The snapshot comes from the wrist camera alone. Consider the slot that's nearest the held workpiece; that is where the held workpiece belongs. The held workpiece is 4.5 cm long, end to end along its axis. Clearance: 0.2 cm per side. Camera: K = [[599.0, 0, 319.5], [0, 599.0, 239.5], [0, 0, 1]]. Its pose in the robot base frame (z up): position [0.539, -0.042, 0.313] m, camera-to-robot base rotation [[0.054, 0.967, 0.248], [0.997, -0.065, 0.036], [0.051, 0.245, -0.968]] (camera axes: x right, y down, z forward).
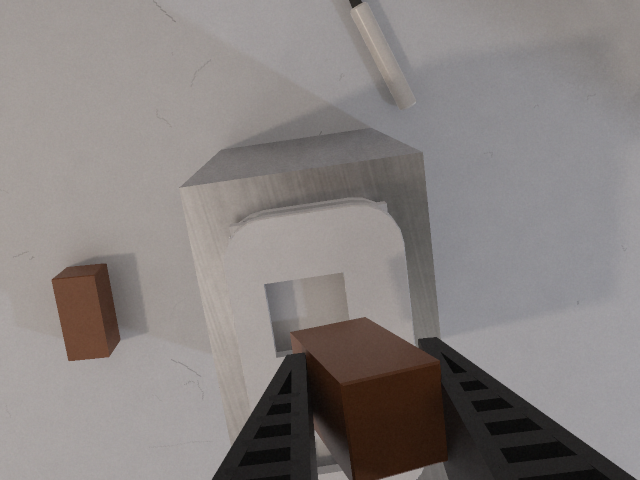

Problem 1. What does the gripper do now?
Swing the held workpiece's tail end 14° to the left and 8° away from the viewer, pivoting on its leading end. Move the held workpiece 5.0 mm to the left and 2.7 mm toward the viewer. Then push it straight in.

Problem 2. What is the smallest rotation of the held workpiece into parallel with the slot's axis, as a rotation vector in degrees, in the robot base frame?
[13, 9, 0]

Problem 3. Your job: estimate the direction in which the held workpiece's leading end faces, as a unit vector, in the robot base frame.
[0.15, -0.23, -0.96]

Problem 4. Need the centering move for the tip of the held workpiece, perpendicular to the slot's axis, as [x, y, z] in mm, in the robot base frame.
[-2.4, -5.1, 0.0]

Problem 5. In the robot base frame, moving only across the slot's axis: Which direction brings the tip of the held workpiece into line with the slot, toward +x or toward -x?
-x
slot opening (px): (309, 315)
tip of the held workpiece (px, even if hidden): (332, 362)
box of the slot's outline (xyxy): [263, 272, 353, 357]
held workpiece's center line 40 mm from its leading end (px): (388, 414)
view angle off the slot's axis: 21°
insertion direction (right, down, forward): [-0.05, -0.24, 0.97]
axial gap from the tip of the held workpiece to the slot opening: 28.9 mm
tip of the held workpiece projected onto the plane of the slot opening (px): (326, 321)
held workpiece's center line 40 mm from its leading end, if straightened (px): (346, 447)
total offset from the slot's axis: 5.7 mm
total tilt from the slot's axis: 16°
